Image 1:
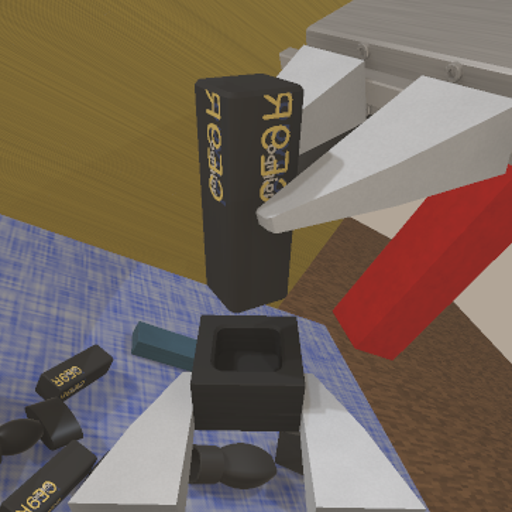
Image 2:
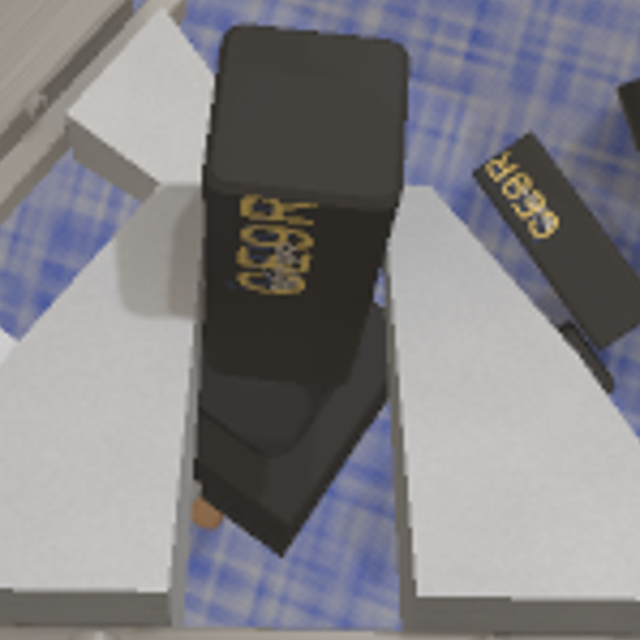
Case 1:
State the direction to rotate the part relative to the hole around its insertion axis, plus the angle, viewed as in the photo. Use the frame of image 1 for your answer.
clockwise, 29.3°
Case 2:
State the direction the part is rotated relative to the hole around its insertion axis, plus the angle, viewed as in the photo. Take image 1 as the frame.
counterclockwise, 29.3°
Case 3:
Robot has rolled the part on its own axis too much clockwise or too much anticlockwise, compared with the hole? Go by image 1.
anticlockwise
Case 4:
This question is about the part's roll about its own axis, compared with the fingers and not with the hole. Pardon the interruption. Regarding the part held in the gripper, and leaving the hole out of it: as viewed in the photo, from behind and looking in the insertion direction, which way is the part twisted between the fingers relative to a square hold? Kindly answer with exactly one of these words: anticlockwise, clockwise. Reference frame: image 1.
clockwise
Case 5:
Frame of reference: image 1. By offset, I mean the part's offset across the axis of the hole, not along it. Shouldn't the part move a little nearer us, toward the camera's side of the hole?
Yes
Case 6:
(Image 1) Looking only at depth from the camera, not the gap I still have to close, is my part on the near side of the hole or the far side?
It's on the far side.
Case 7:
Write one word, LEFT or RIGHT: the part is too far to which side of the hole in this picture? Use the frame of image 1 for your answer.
LEFT
